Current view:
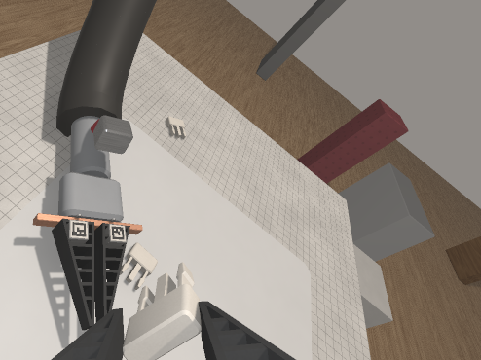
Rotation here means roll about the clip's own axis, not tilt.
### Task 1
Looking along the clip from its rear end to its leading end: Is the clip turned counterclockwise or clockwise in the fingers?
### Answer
counterclockwise
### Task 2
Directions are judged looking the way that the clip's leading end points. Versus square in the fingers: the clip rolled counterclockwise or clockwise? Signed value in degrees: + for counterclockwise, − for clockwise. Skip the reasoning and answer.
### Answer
+32
